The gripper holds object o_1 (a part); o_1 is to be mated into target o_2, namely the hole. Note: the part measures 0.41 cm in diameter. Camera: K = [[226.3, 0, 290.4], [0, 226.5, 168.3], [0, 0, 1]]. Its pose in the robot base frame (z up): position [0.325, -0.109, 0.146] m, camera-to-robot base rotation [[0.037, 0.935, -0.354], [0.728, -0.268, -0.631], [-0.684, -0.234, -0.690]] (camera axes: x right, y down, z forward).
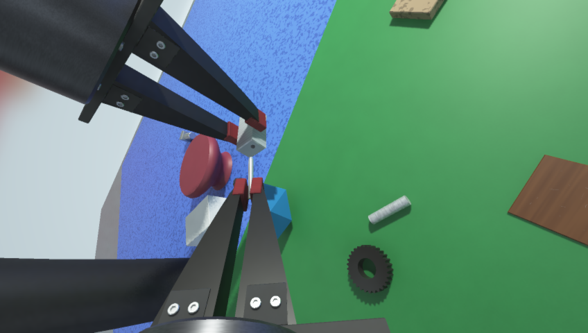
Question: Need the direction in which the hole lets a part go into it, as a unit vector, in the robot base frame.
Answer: [-0.97, -0.19, -0.17]

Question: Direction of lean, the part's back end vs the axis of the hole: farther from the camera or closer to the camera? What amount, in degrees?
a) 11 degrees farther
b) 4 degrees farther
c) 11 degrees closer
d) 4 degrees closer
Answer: a

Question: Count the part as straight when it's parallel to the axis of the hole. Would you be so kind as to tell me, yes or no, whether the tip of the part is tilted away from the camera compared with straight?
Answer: No

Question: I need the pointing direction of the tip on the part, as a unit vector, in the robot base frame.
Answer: [-1.00, -0.06, -0.02]

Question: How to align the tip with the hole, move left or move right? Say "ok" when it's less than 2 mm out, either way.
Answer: ok

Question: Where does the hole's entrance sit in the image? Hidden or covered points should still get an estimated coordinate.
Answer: [252, 146]

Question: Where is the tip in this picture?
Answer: [251, 157]

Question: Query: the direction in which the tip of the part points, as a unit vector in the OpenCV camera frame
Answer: [-0.07, -0.91, 0.41]

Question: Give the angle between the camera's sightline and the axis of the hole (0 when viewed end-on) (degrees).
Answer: 49 degrees

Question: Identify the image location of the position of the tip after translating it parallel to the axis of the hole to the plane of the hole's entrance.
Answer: [251, 147]
